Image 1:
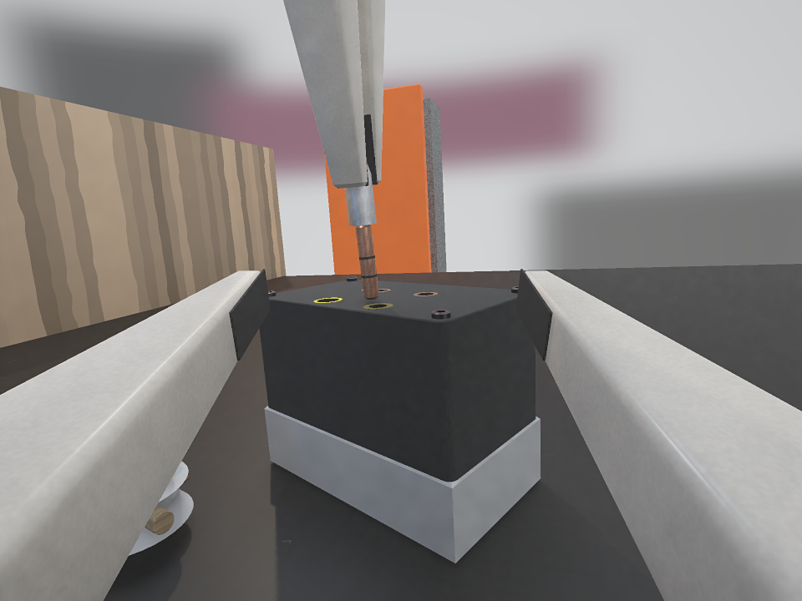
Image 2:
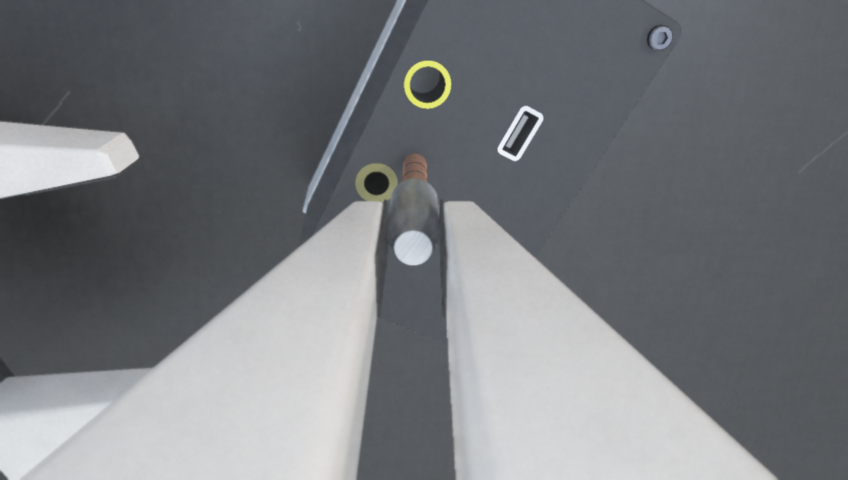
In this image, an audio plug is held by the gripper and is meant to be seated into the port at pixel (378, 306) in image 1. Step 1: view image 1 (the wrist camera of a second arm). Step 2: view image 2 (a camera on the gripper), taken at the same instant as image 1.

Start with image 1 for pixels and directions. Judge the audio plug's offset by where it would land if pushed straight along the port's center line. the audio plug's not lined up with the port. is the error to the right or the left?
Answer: to the left

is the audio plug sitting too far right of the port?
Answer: no

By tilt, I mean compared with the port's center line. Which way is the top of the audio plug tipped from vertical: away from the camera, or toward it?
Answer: toward

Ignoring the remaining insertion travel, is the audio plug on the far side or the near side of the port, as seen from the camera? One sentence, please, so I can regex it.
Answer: It is on the far side.

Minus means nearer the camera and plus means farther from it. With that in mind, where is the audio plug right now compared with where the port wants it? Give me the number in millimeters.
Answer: +12 mm

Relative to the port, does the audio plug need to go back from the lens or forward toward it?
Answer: Forward toward the lens, 12 mm.

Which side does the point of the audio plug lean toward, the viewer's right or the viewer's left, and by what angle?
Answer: The viewer's right, 3°

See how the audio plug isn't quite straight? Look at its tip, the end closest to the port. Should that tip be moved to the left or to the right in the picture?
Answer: Left
